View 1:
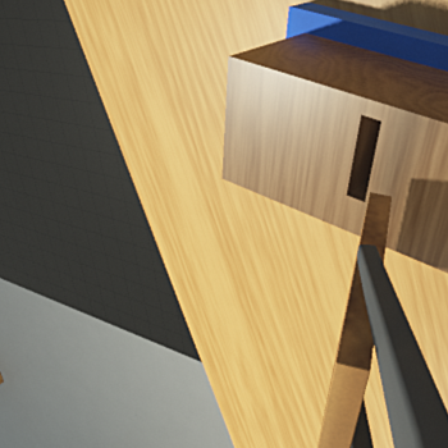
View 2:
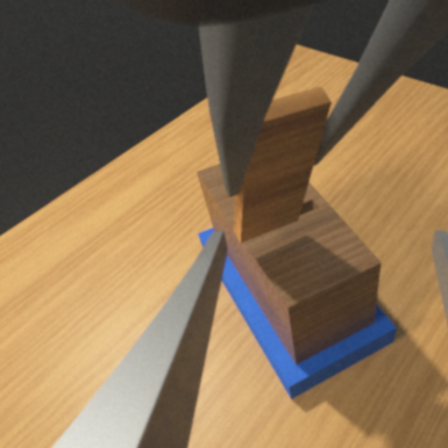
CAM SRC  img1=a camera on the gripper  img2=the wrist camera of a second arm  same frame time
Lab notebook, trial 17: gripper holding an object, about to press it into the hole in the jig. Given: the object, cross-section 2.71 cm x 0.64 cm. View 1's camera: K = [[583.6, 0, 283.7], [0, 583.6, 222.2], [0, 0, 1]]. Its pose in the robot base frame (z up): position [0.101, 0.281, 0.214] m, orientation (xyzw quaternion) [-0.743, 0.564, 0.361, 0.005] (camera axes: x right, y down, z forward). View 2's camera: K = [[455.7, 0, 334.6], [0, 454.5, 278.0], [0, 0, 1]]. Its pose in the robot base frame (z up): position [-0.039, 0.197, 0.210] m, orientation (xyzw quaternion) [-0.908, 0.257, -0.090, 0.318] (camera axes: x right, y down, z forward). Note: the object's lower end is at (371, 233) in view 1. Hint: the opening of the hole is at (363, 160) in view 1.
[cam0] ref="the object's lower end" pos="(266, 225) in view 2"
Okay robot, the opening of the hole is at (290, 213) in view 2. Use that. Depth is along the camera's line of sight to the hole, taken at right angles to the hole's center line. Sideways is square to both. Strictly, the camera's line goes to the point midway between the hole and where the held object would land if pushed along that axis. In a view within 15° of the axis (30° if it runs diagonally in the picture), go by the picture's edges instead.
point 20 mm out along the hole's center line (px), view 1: (331, 183)
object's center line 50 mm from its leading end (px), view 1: (353, 343)
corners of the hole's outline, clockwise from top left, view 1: (361, 114), (381, 121), (365, 202), (346, 195)
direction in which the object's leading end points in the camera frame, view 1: [0.21, -0.47, 0.85]
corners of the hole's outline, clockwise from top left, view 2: (261, 220), (312, 199), (319, 207), (267, 229)
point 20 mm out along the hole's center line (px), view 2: (287, 179)
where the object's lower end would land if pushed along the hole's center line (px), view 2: (269, 242)
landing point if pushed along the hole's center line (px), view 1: (386, 220)

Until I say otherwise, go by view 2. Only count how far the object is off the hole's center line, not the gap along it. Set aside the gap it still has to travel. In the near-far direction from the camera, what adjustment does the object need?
Move it farther from the camera.

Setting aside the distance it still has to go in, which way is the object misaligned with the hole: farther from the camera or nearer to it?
Nearer

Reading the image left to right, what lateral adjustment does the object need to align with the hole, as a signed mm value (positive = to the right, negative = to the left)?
+11 mm

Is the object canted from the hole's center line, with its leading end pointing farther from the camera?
yes

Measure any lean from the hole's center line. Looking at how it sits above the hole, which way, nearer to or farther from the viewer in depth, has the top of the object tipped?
Toward the viewer

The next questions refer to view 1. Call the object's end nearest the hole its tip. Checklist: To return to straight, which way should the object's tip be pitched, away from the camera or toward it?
The tip should be pitched 13° toward the camera.

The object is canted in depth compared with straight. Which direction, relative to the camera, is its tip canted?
Away from the camera
